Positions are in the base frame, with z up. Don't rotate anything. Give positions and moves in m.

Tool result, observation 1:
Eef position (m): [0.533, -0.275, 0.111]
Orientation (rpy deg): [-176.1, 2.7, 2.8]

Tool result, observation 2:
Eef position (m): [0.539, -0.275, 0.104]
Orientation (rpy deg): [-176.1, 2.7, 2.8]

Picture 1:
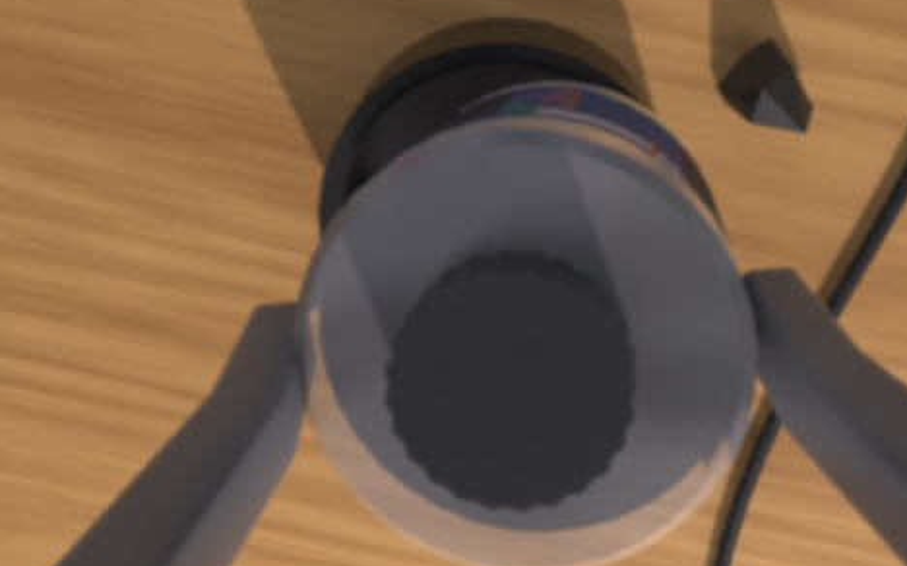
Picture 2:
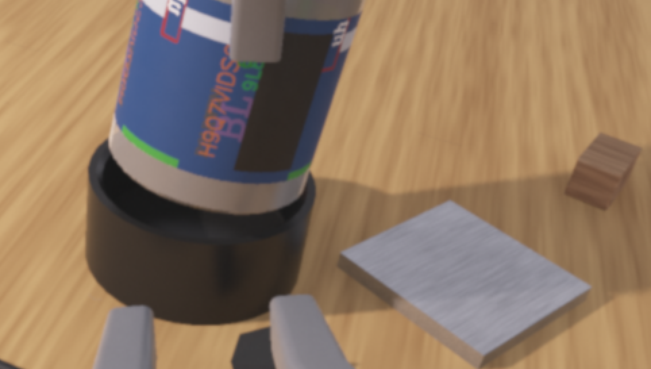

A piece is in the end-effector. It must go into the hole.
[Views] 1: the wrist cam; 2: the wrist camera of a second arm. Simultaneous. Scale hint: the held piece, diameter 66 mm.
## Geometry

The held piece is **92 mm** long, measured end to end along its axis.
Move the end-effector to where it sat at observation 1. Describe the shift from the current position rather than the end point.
[-0.006, 0.000, 0.007]
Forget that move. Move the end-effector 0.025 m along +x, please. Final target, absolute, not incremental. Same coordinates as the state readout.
[0.564, -0.275, 0.104]
